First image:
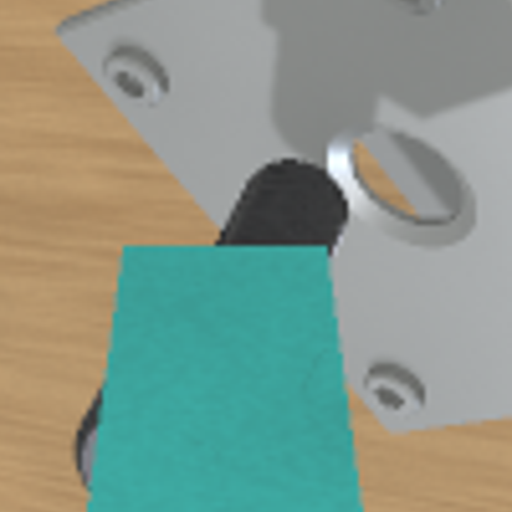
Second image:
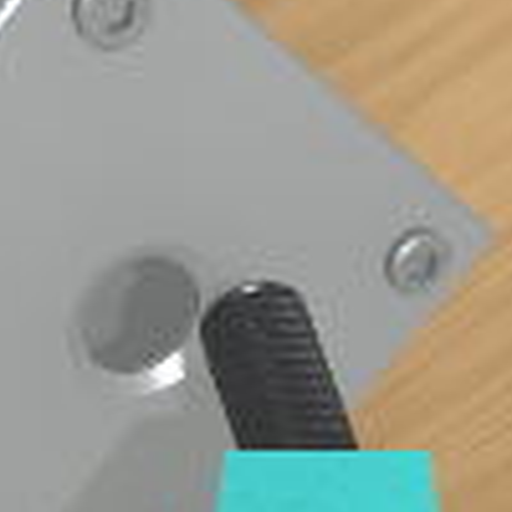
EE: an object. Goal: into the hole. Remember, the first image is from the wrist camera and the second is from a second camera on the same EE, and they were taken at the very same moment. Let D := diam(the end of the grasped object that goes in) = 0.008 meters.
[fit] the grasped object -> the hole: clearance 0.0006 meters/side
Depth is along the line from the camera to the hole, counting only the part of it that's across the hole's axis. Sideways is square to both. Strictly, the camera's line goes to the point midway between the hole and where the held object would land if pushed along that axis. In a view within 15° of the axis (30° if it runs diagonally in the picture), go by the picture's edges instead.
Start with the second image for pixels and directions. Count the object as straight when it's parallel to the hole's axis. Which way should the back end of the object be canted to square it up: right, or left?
It should be canted right.

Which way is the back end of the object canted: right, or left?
It's canted left.

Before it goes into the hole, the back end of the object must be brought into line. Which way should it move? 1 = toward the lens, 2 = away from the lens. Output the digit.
1

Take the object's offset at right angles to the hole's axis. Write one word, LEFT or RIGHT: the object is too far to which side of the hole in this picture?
RIGHT

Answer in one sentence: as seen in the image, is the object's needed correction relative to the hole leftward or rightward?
Its needed correction is leftward.
